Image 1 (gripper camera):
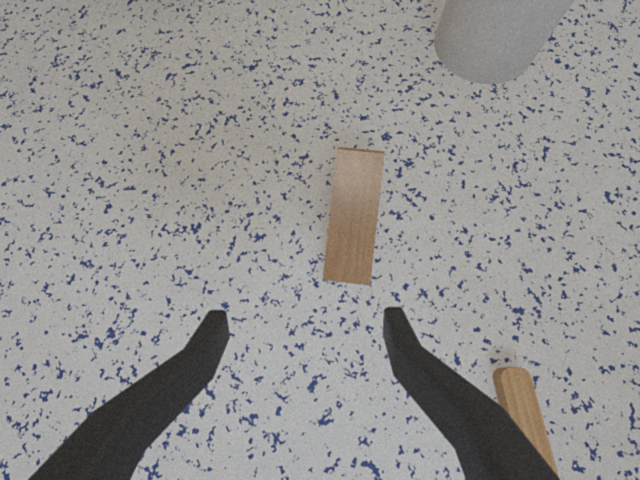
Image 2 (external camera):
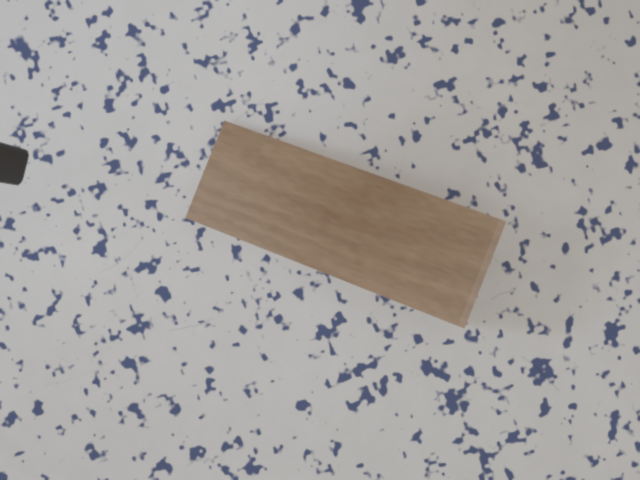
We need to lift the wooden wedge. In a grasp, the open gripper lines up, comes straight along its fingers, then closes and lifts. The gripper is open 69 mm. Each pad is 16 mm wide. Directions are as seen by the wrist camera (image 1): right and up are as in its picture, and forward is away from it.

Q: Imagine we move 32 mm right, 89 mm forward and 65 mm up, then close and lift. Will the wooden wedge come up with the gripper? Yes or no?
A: Yes

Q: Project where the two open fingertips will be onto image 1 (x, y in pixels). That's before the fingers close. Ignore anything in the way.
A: (307, 202) and (406, 199)

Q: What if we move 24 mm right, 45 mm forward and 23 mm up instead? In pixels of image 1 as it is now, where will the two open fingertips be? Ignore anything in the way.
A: (290, 267) and (410, 264)

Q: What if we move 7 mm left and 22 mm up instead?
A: (213, 275) and (367, 272)

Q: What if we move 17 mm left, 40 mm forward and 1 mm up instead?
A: (217, 306) and (340, 304)

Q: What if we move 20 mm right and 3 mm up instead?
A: (272, 317) and (427, 314)
